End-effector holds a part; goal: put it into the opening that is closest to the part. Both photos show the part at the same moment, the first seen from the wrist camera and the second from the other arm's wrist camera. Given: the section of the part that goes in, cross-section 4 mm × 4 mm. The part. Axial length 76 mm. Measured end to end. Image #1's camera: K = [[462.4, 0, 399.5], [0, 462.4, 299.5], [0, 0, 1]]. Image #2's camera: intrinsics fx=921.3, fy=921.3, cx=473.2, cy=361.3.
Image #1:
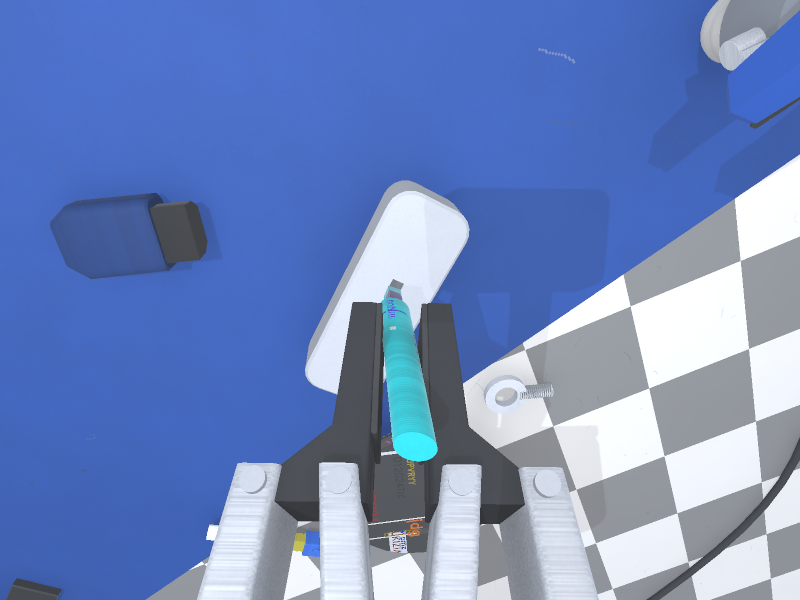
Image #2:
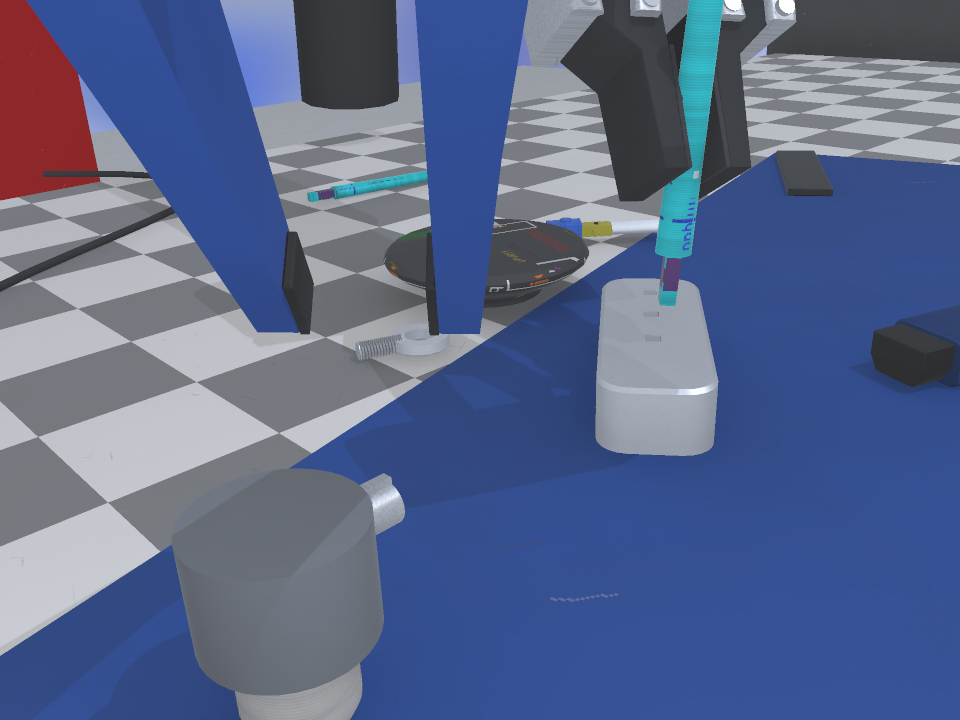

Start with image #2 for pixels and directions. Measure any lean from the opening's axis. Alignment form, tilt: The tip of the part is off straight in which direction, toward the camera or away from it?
The tip is off straight by 4° away from the camera.

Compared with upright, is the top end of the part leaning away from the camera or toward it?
toward

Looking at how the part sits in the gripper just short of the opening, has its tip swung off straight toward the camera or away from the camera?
Its tip has swung 4° away from the camera.

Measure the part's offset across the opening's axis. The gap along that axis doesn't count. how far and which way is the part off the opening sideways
3 mm right

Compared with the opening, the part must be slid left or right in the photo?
Left

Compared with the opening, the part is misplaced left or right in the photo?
Right

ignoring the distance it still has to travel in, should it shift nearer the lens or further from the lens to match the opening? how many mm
further from the lens, 1 mm

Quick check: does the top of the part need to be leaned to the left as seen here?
Yes.

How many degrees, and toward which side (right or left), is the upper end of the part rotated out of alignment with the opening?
4° to the right

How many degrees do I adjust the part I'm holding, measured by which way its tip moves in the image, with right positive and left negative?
4°

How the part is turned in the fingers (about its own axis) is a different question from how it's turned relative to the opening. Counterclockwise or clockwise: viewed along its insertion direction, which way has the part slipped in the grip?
It has slipped clockwise in the grip.

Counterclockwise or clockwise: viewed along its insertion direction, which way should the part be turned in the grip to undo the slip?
It should be turned counterclockwise in the grip.
